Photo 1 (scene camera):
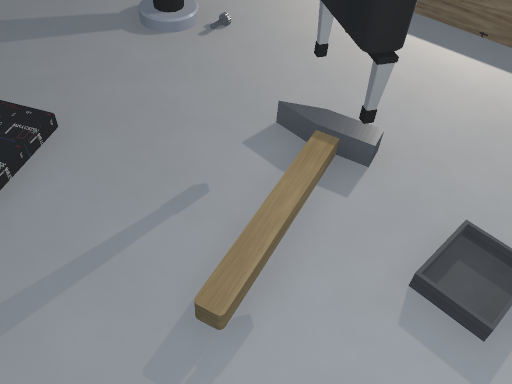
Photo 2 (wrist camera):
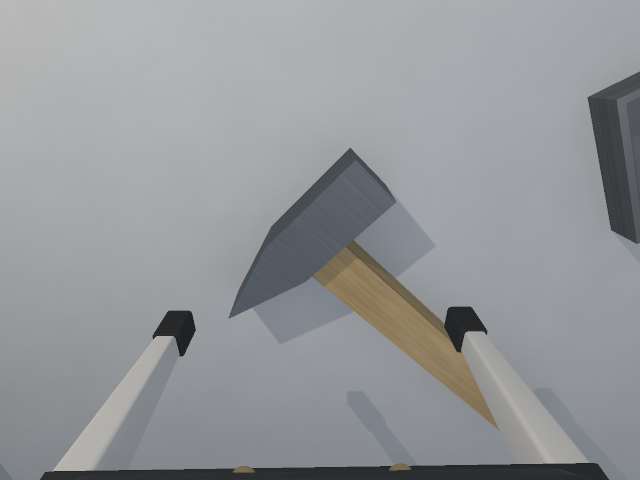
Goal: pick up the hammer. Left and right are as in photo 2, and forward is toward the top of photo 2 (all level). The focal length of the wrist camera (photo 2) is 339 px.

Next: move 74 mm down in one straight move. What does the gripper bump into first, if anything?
Nothing

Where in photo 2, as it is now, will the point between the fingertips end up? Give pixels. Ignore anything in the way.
(319, 241)

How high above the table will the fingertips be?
12 mm

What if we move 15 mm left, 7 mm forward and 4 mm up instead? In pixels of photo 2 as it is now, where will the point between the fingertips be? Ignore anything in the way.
(283, 312)

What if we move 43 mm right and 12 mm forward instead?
(423, 295)

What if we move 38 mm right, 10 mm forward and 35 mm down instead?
(393, 257)

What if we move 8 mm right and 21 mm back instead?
(337, 355)

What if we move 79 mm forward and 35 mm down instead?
(319, 114)

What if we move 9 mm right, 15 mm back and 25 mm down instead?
(337, 309)

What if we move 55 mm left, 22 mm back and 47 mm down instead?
(223, 297)

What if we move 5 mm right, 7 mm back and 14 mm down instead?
(330, 311)
